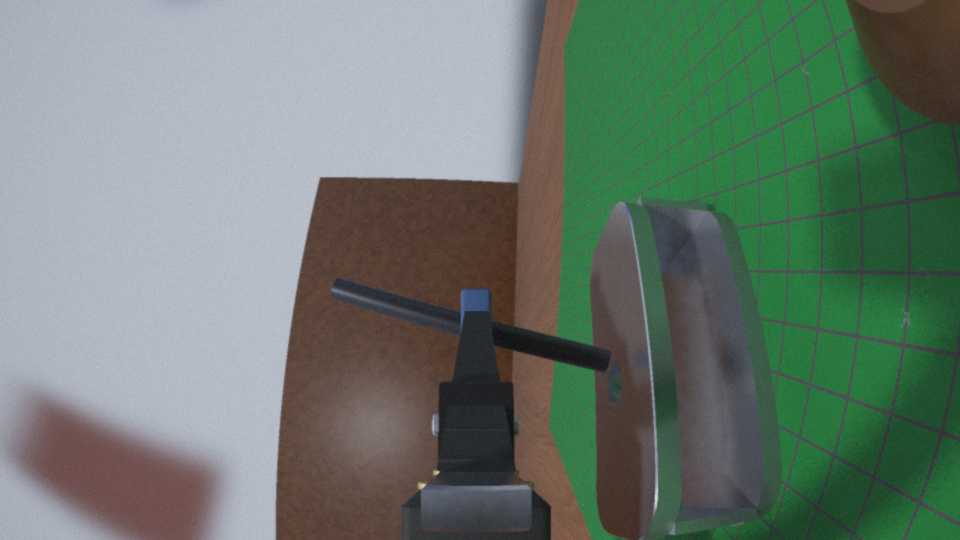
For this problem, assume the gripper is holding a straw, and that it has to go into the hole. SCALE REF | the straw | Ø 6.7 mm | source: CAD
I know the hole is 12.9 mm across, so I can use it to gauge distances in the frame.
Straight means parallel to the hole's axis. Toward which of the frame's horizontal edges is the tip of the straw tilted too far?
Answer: Toward the bottom edge
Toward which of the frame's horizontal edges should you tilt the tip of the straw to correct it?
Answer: Toward the top edge
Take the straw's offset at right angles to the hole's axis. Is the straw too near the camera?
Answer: Yes
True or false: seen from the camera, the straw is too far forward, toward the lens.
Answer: True
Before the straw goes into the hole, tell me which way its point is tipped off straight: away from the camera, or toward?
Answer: Toward
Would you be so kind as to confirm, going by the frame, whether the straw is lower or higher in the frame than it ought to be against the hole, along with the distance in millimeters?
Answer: Higher, 7 mm
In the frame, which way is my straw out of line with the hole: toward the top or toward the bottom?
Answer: top
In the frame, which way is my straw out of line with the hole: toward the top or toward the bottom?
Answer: top
